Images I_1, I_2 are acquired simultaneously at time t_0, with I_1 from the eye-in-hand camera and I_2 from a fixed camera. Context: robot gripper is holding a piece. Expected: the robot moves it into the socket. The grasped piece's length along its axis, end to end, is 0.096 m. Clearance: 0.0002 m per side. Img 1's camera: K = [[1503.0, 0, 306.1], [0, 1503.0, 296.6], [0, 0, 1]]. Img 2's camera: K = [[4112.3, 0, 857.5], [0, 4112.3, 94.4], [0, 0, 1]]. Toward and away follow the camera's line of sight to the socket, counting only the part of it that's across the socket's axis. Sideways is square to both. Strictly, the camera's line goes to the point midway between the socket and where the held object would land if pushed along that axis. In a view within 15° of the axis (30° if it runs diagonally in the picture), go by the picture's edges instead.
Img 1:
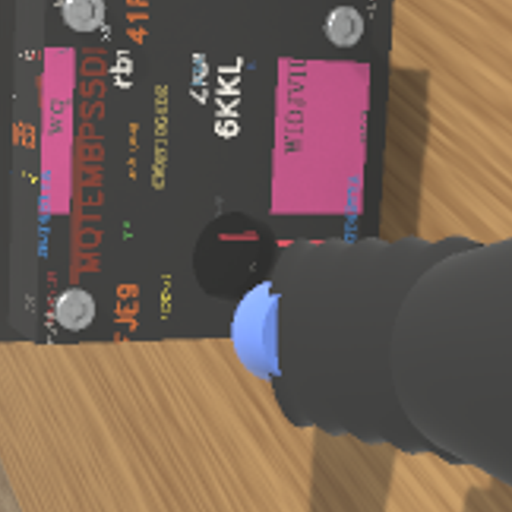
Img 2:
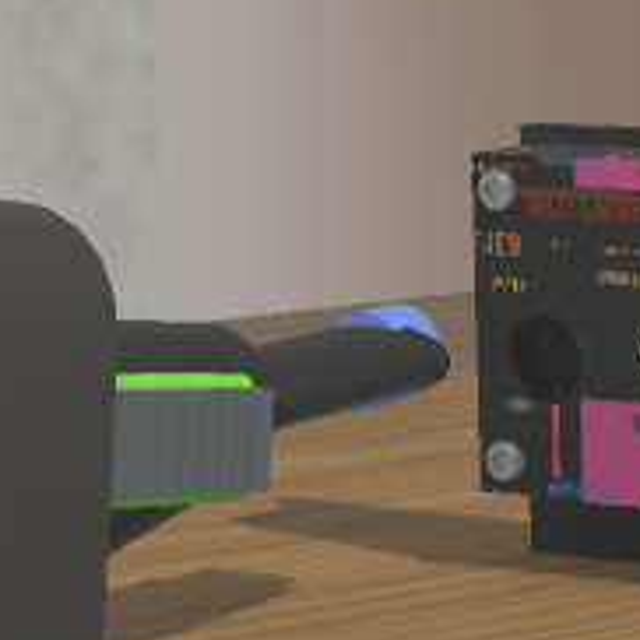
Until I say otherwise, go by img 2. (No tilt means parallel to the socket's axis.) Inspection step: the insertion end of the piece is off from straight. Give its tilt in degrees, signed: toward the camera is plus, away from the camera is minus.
-8°
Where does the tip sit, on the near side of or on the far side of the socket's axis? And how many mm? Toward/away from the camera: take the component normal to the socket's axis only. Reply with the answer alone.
Far side, 5 mm
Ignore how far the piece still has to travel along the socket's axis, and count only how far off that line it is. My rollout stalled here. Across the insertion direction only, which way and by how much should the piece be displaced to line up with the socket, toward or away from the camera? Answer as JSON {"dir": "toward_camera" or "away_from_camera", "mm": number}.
{"dir": "toward_camera", "mm": 5}
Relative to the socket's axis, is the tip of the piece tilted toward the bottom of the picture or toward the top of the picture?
Up
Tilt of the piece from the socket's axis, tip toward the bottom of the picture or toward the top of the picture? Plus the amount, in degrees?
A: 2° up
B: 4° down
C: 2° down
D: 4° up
A
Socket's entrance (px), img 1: (236, 258)
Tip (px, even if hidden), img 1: (277, 330)
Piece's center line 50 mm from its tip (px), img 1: (462, 351)
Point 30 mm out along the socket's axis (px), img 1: (320, 290)
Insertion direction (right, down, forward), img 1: [-0.43, -0.17, 0.89]
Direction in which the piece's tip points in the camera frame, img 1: [-0.43, -0.02, 0.90]
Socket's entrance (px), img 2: (542, 360)
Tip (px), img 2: (402, 351)
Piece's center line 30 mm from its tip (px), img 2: (296, 379)
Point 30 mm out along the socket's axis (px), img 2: (421, 387)
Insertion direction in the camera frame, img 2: [0.54, -0.08, 0.84]
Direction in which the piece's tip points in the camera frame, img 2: [0.40, -0.08, 0.91]
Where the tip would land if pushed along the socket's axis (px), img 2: (509, 328)
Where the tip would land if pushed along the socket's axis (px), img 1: (207, 298)
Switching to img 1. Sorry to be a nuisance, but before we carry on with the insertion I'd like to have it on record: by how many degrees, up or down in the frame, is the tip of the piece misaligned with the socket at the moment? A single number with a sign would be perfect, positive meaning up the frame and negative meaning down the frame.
-8°
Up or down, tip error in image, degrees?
Down 8°
